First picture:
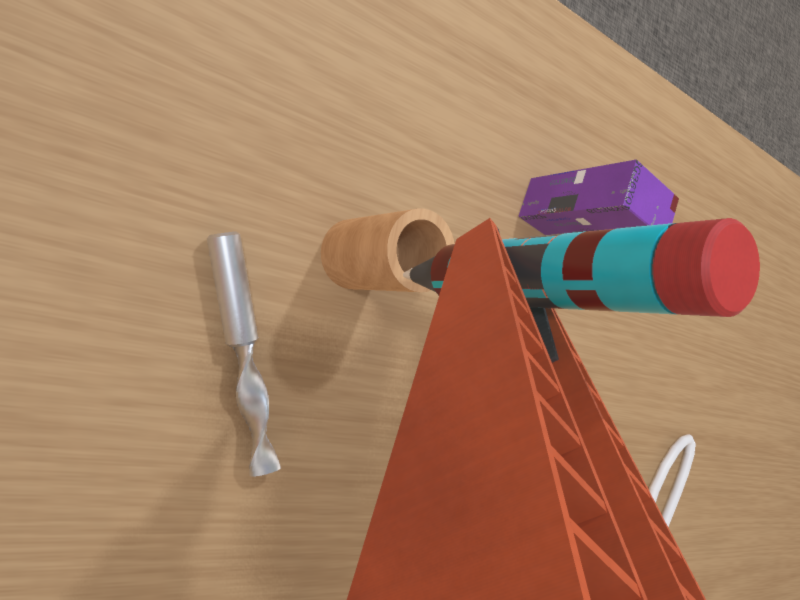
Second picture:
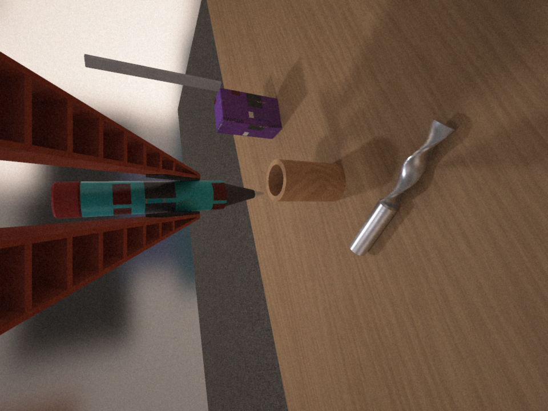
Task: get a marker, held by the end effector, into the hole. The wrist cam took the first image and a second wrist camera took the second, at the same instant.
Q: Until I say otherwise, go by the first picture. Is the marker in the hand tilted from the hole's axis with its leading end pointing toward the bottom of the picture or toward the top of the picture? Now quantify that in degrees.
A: 1° down

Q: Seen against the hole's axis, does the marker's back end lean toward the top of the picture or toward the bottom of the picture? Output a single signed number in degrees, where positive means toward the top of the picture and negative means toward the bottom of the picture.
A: 1

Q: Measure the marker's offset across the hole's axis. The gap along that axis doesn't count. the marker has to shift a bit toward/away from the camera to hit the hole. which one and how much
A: away, 23 mm

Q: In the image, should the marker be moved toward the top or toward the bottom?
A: Top

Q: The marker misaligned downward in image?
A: Yes

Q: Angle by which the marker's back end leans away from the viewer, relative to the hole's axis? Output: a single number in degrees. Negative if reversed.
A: -3
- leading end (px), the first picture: (405, 274)
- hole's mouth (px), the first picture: (422, 250)
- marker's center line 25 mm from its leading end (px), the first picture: (449, 273)
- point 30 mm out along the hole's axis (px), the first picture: (474, 247)
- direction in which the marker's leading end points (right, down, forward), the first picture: [-0.52, -0.02, 0.85]
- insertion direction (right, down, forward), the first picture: [-0.56, -0.04, 0.83]
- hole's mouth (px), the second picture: (275, 180)
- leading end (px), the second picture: (263, 193)
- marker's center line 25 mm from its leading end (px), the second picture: (226, 194)
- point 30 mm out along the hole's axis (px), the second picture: (238, 178)
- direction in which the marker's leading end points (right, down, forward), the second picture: [0.88, -0.04, 0.48]
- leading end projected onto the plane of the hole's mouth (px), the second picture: (290, 194)
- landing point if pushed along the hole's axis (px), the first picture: (372, 274)
